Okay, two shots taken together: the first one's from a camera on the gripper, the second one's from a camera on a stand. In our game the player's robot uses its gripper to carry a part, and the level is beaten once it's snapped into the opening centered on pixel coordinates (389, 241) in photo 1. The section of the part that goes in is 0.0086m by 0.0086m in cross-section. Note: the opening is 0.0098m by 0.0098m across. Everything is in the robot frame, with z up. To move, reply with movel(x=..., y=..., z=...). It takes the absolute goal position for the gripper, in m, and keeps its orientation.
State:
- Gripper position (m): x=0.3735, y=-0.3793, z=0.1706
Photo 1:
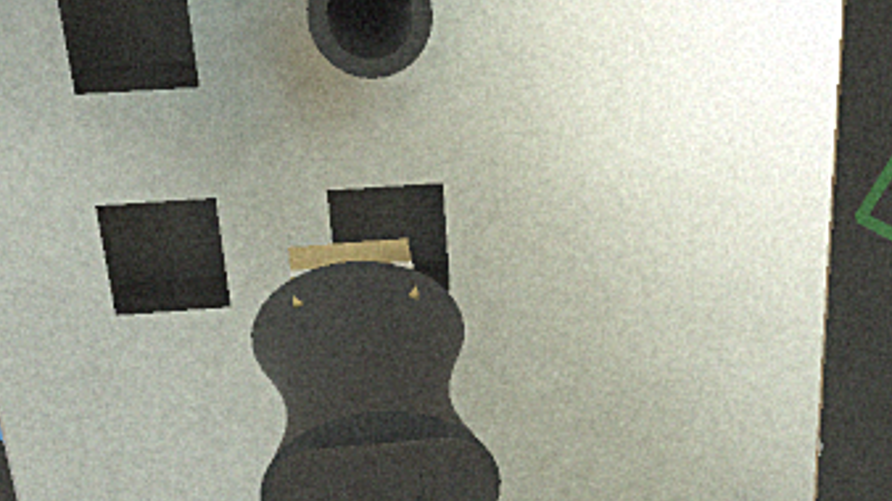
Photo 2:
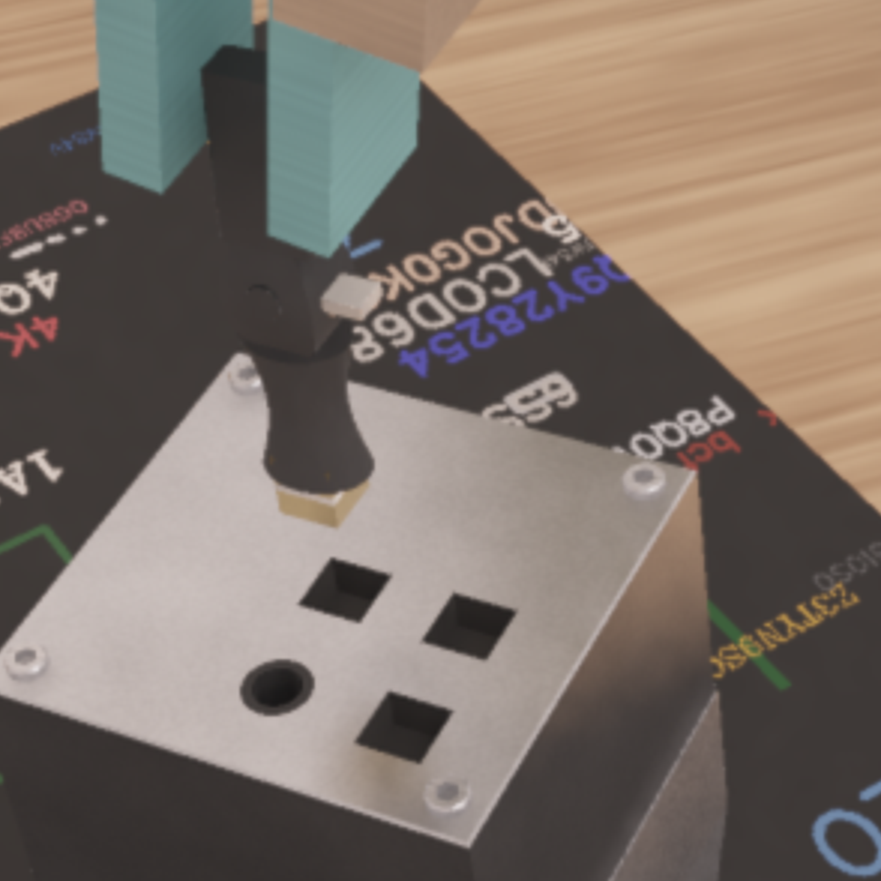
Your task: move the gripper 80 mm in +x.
movel(x=0.4535, y=-0.3793, z=0.1706)
